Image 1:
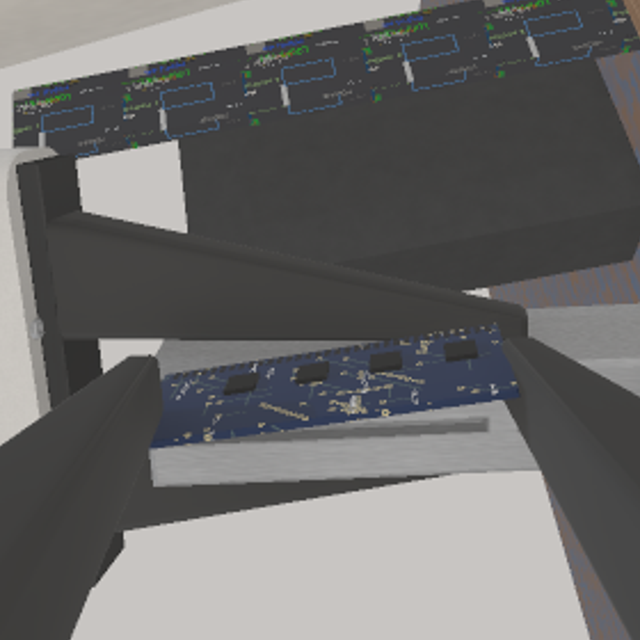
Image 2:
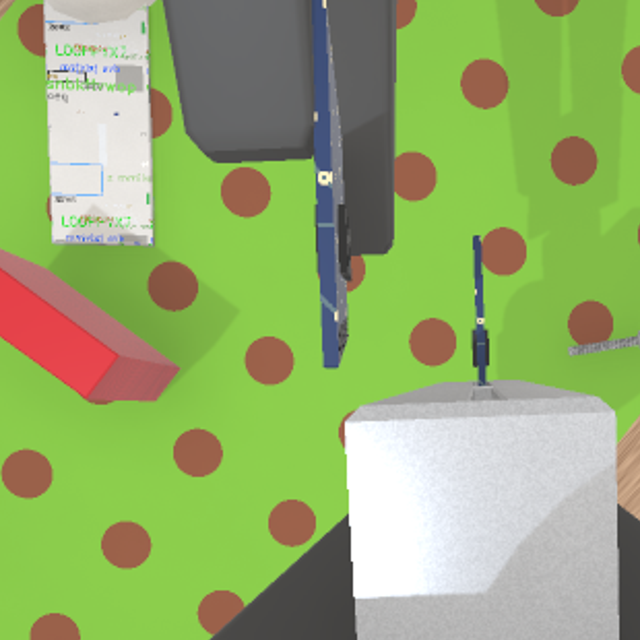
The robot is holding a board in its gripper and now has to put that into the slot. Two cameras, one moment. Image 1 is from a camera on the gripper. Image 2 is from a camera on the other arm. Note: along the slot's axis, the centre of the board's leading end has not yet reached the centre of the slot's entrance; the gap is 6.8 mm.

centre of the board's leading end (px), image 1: [327, 353]
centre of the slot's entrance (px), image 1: [326, 432]
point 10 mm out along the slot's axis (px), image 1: [326, 451]
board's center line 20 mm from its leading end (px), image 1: [319, 390]
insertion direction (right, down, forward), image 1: [0.02, -0.29, 0.96]
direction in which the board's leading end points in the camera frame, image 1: [0.10, -0.33, 0.94]
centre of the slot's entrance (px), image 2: [484, 391]
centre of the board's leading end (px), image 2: [339, 348]
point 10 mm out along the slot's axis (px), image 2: [481, 319]
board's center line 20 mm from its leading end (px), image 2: [334, 202]
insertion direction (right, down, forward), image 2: [0.04, 0.99, 0.13]
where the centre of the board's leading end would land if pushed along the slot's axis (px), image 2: [342, 396]
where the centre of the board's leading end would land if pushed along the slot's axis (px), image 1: [326, 343]
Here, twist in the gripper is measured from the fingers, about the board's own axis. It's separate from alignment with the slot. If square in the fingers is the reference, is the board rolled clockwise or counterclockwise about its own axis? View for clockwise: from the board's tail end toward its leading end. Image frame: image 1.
counterclockwise
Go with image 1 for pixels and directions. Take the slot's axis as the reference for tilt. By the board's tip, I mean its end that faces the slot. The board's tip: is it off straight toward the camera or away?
Toward, by 2°.
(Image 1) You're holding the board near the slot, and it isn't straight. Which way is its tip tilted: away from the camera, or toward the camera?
toward
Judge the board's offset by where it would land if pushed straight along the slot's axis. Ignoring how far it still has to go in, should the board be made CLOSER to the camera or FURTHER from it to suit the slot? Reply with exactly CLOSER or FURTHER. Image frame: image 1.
FURTHER
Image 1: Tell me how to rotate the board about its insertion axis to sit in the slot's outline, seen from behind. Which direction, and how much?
Clockwise, 8 degrees
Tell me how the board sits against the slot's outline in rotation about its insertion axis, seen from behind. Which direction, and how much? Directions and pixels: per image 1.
Counterclockwise, 8 degrees
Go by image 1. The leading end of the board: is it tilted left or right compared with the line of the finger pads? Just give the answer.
right
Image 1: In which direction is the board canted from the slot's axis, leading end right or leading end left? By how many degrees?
5 degrees right
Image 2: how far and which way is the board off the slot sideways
20 mm left
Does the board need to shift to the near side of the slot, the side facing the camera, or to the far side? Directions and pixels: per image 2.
near
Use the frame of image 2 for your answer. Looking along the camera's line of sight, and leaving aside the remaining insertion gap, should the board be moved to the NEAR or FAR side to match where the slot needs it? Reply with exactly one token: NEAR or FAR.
NEAR
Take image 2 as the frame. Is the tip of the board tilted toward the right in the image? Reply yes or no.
no
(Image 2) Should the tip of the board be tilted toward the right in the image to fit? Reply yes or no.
yes
